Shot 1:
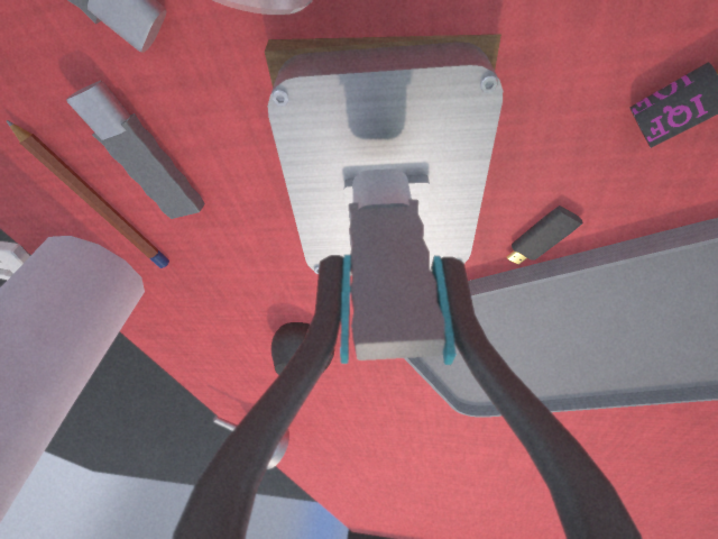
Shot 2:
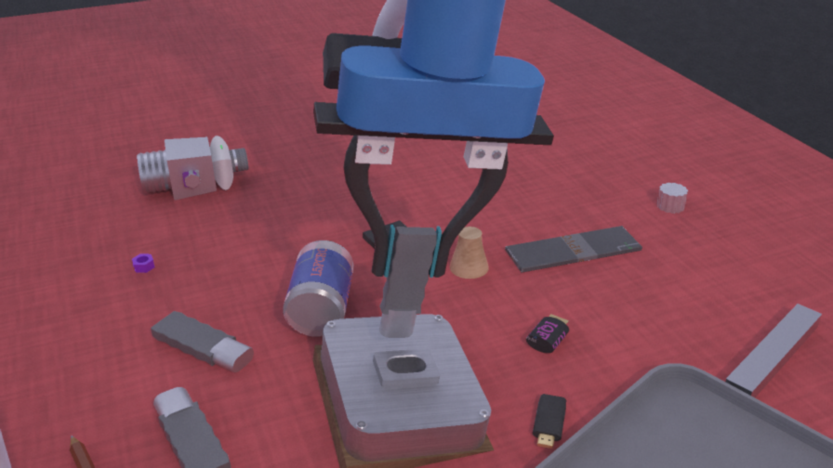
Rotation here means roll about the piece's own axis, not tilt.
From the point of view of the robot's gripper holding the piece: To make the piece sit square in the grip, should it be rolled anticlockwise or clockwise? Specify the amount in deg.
4° clockwise

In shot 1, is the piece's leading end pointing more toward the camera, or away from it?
Away

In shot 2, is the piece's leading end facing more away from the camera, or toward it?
Away

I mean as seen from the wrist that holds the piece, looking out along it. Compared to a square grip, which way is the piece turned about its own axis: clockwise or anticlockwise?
Anticlockwise
